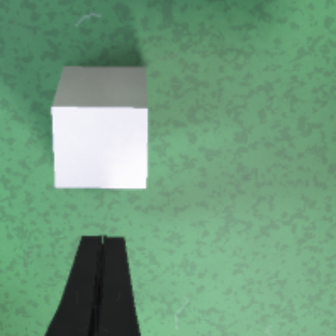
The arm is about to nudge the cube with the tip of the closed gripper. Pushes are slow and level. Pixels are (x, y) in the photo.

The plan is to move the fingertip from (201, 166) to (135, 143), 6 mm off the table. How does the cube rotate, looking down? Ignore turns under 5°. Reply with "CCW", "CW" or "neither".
CW
